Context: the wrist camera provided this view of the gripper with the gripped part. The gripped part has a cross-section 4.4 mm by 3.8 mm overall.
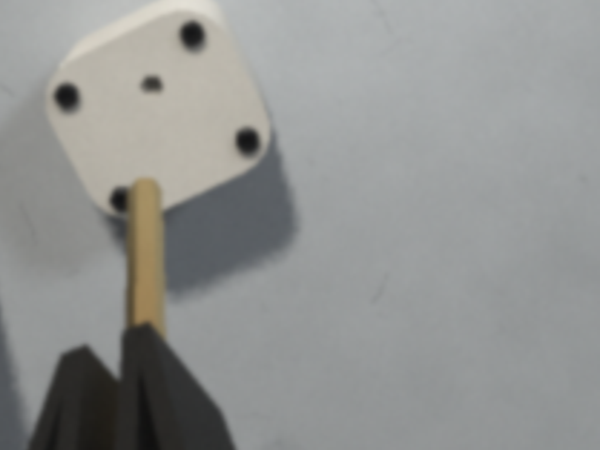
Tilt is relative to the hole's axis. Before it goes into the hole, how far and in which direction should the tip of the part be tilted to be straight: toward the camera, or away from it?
19° away from the camera
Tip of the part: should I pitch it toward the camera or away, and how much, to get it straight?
Away, 19°
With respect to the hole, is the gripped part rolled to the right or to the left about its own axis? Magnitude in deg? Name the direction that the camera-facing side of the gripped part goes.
Can't tell exactly from this view: somewhere between 5 degrees left and 25 degrees right. I'd look again from closer, or from another side.
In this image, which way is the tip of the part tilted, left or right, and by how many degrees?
Left, 9 degrees
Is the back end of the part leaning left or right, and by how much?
Right, 9°
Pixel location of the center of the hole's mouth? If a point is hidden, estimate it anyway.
(151, 86)
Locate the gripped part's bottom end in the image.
(145, 187)
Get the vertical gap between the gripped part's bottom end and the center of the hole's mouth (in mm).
42.7 mm
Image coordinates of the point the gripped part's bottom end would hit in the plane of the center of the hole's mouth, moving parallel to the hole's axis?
(165, 88)
